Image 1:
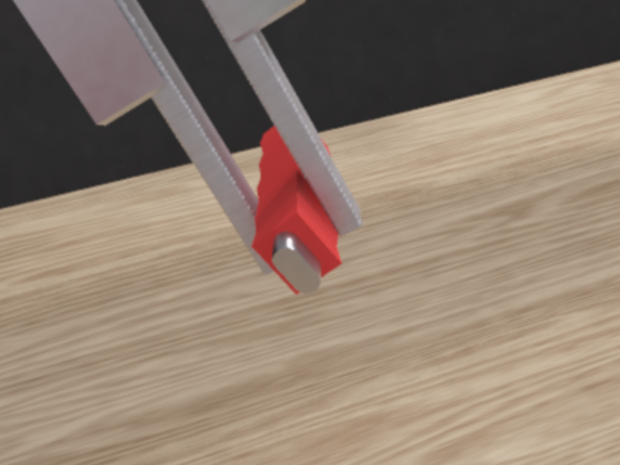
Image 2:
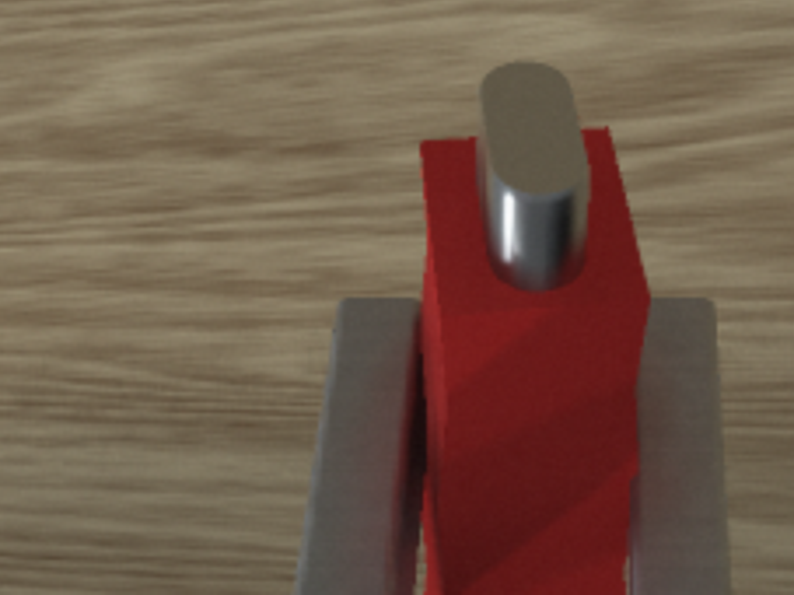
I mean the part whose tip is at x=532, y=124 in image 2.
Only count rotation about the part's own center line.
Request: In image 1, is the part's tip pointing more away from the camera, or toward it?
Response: toward

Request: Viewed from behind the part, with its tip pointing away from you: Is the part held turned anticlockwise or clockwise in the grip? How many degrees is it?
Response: 9 degrees clockwise
